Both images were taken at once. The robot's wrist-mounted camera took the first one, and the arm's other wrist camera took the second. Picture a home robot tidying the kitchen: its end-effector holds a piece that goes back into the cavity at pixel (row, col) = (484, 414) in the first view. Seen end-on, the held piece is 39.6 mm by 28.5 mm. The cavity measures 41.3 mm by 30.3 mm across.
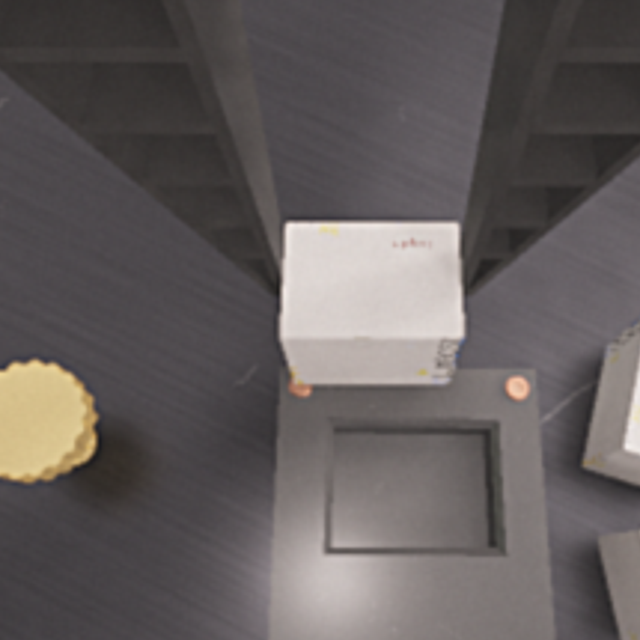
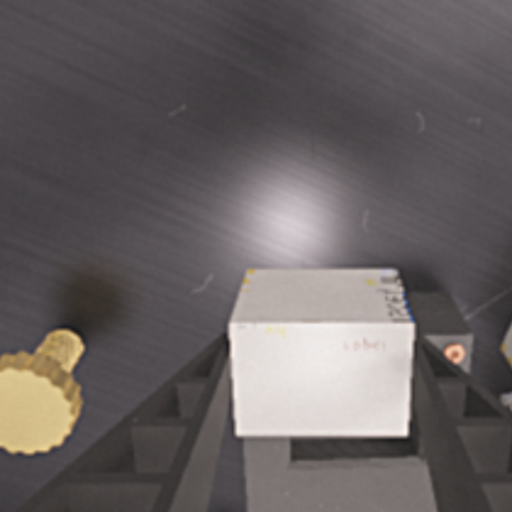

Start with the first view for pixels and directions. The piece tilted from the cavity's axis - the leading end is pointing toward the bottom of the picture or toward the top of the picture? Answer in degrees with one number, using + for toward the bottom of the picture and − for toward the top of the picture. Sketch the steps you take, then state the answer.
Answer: Leading end at (372, 333)
30 mm back along its center line: (372, 285)
If it were straight, that would be at (378, 291)
The difference has a component of 6.5 px toward the top of the picture
At about 4.07 px/mm, that's 6.5 / 4.07 = 1.6 mm
Its tail end leans asin(1.6 / 30) = 3° that way, so its leading end points toward the bottom of the picture
So: 3

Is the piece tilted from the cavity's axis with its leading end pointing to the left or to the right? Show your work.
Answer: Leading end at (372, 333)
30 mm back along its center line: (372, 285)
If it were straight, that would be at (378, 291)
The difference has a component of 6.6 px to the left
At about 4.38 px/mm, that's 6.6 / 4.38 = 1.5 mm
Its tail end leans asin(1.5 / 30) = 3° that way, so its leading end points to the right
So: Right

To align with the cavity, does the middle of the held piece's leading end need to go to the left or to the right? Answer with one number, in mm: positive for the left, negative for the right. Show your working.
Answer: Leading end at (372, 333), cavity at (414, 484)
Gap along the axis ≈ 3.4 mm
Pushed straight in, it lands at (371, 337)
Its miss has a component of 41.6 px to the left
Scale that way ≈ 3.8 px/mm
Offset = 41.6 / 3.8 = 10.9 mm
So: -10.9

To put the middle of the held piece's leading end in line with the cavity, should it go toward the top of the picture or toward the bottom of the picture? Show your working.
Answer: Leading end at (372, 333), cavity at (414, 484)
Gap along the axis ≈ 3.4 mm
Pushed straight in, it lands at (371, 337)
Its miss has a component of 147.2 px toward the top of the picture
Scale that way ≈ 3.75 px/mm
Offset = 147.2 / 3.75 = 39.3 mm
So: Down

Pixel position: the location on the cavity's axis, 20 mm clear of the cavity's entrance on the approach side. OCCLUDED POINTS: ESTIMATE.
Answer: (423, 474)

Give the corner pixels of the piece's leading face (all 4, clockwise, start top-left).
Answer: (299, 284), (444, 284), (448, 384), (295, 384)

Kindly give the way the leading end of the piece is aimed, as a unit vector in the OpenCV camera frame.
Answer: [0.00, 0.38, 0.92]

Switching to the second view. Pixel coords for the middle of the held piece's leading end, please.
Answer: (321, 317)

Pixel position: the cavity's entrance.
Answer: (356, 424)

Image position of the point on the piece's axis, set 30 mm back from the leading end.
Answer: (321, 373)

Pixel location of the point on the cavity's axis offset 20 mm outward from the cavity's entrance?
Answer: (364, 470)

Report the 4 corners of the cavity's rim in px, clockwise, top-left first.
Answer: (288, 385), (426, 381), (419, 461), (290, 465)

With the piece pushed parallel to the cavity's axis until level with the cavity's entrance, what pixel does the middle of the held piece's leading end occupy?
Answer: (321, 312)

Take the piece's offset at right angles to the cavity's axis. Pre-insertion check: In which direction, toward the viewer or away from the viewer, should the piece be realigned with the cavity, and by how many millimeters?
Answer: Away from the viewer, 40.4 mm

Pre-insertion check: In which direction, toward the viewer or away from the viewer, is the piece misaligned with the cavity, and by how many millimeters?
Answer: Toward the viewer, 40.4 mm
